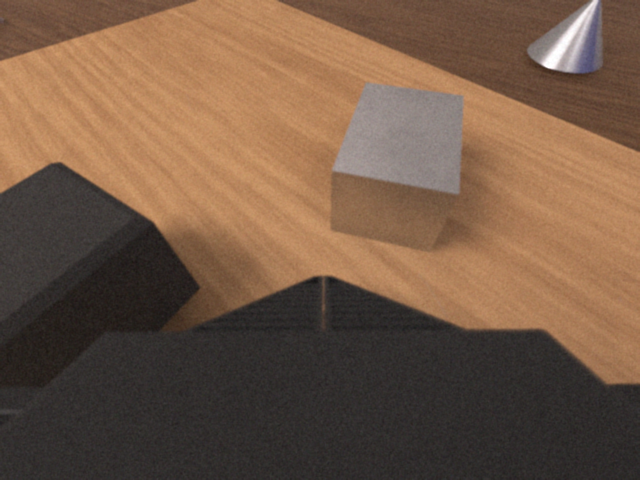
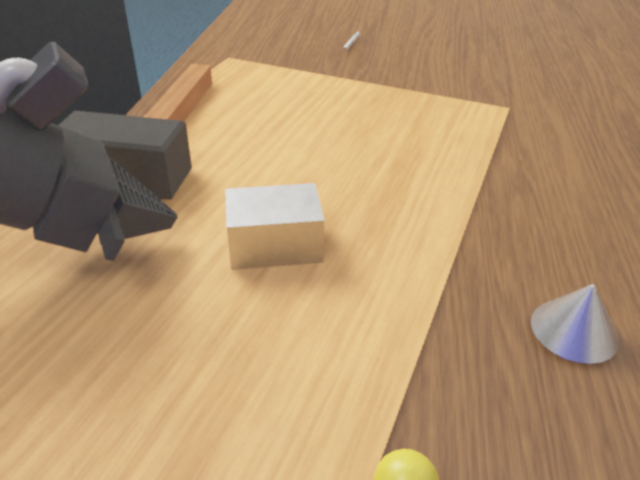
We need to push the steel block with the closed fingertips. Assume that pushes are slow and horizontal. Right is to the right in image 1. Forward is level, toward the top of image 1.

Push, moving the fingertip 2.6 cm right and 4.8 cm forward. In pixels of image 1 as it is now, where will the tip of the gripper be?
[382, 189]

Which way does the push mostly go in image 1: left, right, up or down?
up

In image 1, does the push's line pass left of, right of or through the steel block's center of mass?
Through it

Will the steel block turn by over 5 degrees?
No
